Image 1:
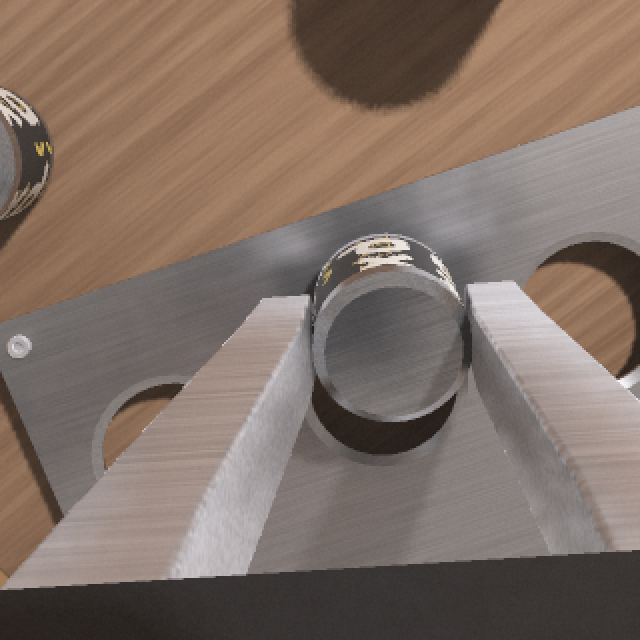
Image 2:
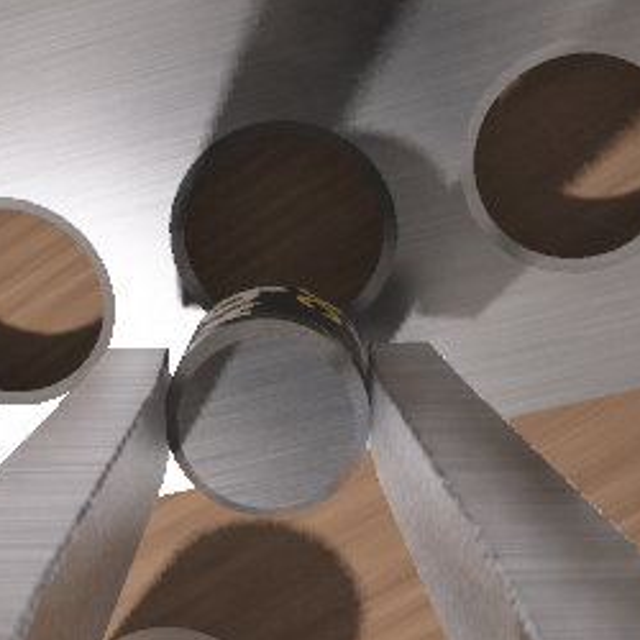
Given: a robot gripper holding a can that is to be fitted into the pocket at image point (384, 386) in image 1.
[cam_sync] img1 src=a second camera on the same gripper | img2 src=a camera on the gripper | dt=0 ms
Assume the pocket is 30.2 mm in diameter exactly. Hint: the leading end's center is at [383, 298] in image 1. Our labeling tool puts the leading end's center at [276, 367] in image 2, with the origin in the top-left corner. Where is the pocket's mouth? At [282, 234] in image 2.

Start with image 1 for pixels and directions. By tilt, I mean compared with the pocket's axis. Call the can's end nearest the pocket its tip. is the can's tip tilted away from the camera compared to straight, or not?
no
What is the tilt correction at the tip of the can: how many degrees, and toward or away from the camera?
6° away from the camera
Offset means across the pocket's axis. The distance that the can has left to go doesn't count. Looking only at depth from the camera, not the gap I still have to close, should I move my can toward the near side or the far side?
Toward the far side.
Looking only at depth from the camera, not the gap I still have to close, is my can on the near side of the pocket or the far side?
It's on the near side.
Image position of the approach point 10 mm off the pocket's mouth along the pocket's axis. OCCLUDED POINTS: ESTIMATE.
[386, 402]
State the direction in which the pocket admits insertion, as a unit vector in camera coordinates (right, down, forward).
[-0.05, -0.20, 0.98]
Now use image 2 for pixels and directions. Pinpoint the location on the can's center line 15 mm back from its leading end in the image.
[271, 395]
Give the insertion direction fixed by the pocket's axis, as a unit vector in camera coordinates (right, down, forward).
[0.06, -0.34, 0.94]
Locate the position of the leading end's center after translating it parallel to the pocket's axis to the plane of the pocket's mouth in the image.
[277, 355]
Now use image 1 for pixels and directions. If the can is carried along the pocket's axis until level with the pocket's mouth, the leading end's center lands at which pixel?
[382, 293]
